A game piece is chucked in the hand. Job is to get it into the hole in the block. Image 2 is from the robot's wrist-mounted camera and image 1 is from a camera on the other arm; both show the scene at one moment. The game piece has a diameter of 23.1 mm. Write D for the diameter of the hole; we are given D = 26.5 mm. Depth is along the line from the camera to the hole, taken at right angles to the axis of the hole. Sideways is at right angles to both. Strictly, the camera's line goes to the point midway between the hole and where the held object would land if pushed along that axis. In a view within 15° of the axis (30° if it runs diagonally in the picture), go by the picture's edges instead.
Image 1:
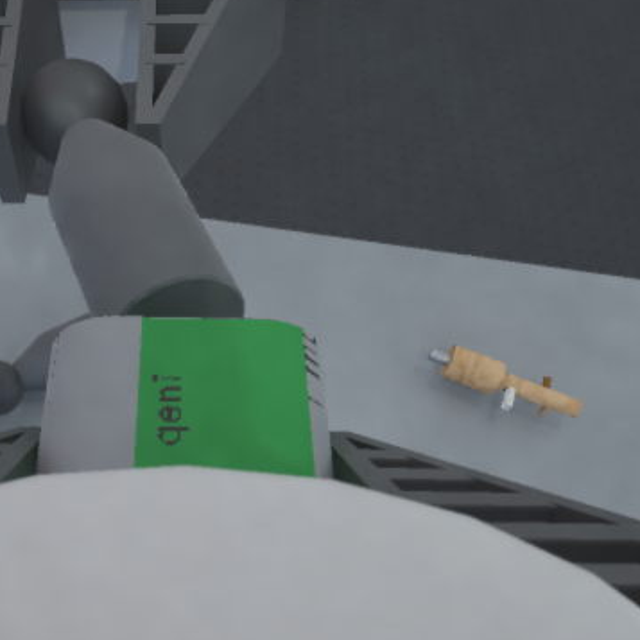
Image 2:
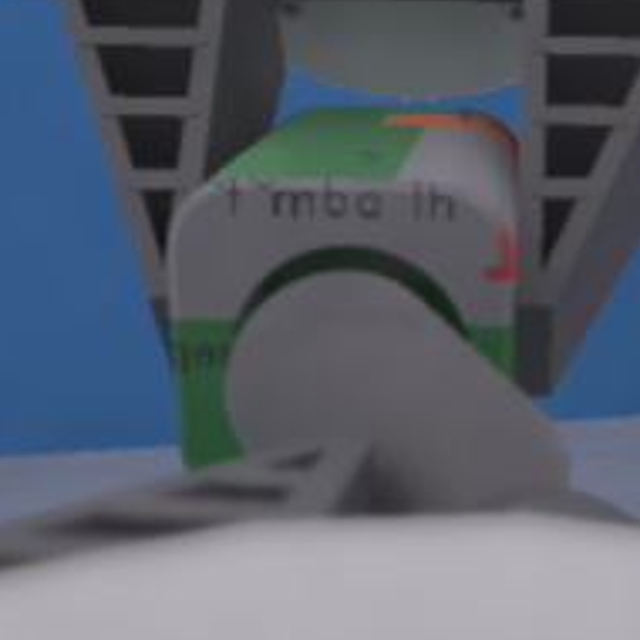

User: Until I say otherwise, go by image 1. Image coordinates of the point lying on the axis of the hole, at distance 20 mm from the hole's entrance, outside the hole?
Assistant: x=180, y=300
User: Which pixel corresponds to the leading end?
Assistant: x=177, y=331
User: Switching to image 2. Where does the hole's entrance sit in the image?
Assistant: x=351, y=365
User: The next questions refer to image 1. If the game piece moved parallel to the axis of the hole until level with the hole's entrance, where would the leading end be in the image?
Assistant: x=176, y=394
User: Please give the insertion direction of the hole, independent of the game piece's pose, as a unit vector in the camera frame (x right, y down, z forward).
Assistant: [-0.01, 0.83, -0.56]
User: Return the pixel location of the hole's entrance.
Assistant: x=178, y=401
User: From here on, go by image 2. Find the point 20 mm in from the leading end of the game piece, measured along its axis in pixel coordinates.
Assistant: x=391, y=447
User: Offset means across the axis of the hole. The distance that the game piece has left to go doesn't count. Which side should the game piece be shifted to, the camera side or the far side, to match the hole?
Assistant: The far side, 1.8 mm.
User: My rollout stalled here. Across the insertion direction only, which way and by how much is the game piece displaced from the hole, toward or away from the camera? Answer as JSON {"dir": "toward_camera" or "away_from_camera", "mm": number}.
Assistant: {"dir": "toward_camera", "mm": 1.8}
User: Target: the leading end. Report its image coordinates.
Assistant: x=339, y=381
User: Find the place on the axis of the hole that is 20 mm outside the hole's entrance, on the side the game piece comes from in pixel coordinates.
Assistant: x=325, y=423
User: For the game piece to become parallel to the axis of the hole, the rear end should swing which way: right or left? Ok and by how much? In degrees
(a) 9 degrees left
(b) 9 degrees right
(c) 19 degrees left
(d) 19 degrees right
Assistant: c
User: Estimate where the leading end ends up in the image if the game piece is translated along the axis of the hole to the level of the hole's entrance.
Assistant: x=353, y=349
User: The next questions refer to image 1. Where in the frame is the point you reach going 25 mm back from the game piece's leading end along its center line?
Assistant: x=128, y=228
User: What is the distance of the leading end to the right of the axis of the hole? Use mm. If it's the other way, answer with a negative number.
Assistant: -0.3
